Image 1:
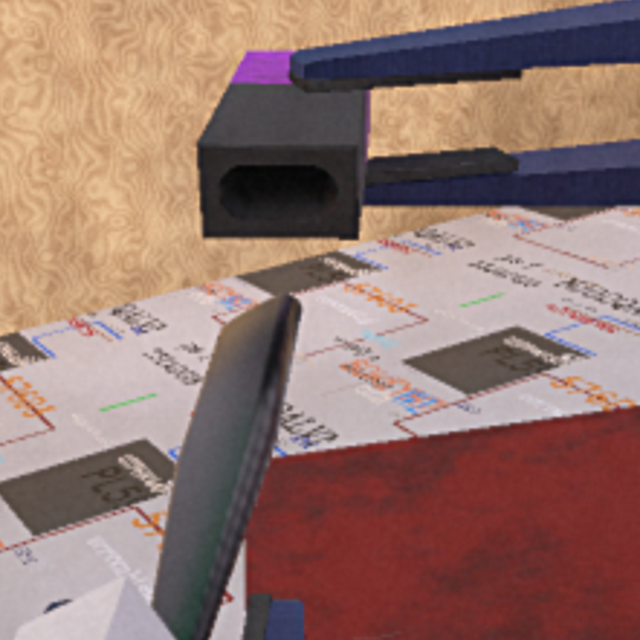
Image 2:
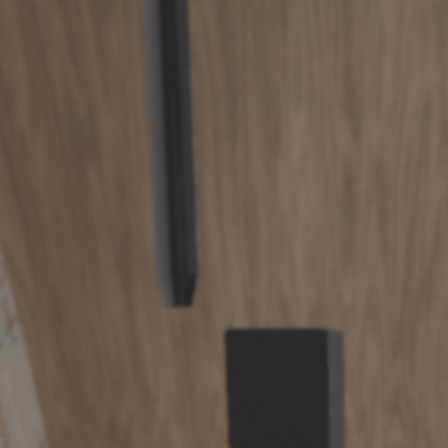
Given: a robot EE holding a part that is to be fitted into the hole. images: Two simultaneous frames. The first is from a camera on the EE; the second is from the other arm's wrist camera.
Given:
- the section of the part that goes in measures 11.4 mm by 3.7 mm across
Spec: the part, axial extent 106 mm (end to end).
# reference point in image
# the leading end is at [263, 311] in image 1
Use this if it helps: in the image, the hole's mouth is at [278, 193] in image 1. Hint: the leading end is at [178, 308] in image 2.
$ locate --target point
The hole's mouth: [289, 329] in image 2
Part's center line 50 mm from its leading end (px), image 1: [214, 497]
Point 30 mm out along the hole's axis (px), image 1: [254, 273]
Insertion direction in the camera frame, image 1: [-0.03, -0.44, 0.90]
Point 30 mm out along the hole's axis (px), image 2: [283, 78]
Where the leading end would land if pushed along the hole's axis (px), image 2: [179, 329]
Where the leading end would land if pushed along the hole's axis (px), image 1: [265, 303]
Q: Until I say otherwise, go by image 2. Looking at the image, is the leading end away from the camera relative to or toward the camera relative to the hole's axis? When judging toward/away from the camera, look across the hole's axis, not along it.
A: Away
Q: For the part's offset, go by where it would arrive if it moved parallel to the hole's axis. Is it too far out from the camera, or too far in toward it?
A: Too far out from the camera, 5.3 mm.
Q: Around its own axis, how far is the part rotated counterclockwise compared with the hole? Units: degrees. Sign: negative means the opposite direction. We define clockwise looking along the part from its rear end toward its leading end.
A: 28.4
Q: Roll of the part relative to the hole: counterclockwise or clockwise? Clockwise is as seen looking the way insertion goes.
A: Counterclockwise
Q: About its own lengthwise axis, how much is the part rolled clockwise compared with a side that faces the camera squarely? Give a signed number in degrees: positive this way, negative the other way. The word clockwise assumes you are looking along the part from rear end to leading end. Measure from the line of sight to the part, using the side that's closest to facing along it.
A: -12.8
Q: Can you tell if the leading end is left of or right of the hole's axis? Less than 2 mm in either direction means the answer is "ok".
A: Left
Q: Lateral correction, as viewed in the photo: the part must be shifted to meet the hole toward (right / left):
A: Right
